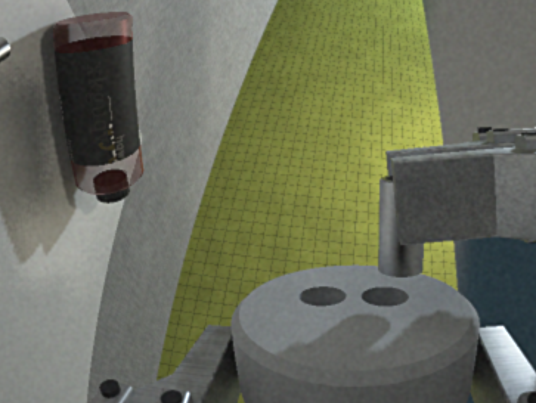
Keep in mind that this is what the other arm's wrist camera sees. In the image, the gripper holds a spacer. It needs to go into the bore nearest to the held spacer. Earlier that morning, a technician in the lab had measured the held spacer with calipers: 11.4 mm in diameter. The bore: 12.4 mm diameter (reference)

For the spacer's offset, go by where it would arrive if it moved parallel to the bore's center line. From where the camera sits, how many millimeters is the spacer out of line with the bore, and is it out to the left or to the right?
3.8 mm, to the right
